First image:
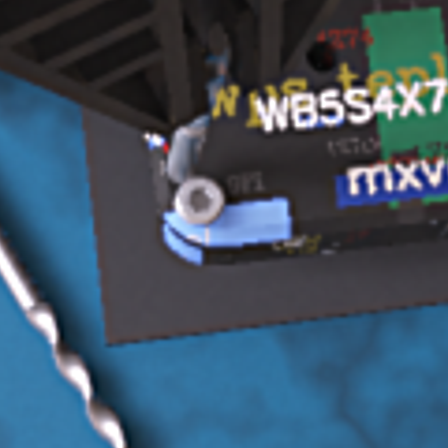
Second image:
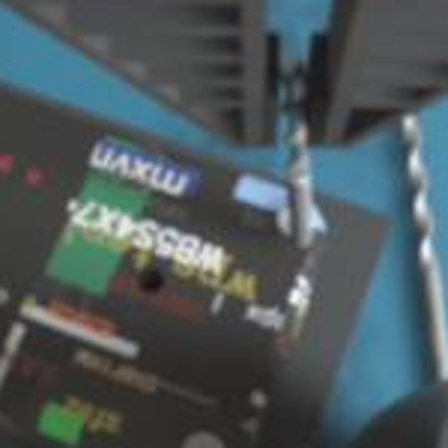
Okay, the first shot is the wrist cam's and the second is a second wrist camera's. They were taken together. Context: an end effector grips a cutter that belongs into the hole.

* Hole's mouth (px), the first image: x=322, y=56
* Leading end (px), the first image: x=180, y=169
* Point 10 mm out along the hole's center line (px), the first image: x=329, y=34
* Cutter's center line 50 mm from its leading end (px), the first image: x=212, y=56
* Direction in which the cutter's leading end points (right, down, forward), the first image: [-0.18, 0.20, 0.96]
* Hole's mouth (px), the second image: x=150, y=280
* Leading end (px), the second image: x=300, y=238
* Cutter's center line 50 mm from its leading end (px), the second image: x=291, y=84
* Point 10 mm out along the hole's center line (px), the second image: x=146, y=259
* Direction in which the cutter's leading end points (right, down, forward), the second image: [0.06, 0.47, 0.88]
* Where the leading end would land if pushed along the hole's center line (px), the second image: x=299, y=247
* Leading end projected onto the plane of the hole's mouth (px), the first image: x=180, y=176
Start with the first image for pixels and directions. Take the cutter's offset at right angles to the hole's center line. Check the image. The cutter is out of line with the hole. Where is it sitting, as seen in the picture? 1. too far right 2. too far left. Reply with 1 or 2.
2
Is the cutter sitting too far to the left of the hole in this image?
Yes
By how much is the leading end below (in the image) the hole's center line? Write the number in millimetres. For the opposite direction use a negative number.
16.3
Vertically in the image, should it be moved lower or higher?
Higher
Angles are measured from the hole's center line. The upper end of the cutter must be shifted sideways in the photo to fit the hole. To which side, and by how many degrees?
Left, 3.5°
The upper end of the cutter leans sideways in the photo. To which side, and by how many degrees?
Right, 3.5°
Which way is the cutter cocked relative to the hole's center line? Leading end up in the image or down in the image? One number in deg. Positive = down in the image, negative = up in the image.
0.5
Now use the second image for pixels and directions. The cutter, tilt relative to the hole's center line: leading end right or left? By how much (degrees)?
Right, 3.3°
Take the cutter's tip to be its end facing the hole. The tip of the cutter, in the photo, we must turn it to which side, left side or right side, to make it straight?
left
